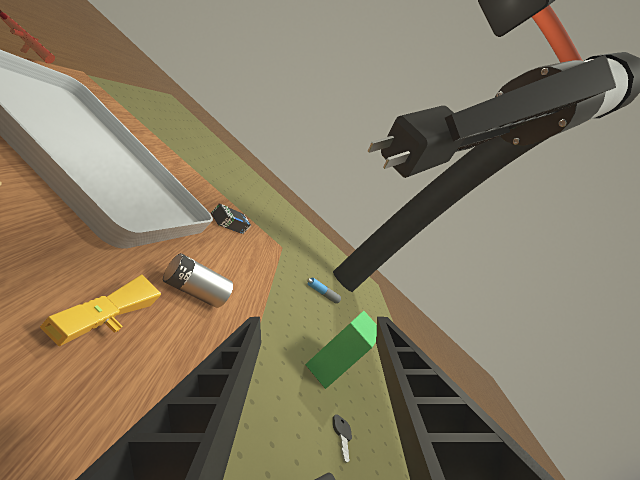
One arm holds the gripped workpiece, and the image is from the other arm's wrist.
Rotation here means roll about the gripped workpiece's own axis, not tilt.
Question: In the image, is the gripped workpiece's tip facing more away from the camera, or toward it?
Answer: toward
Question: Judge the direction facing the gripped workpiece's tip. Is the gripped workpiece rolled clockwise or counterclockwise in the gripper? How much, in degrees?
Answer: counterclockwise, 30 deg
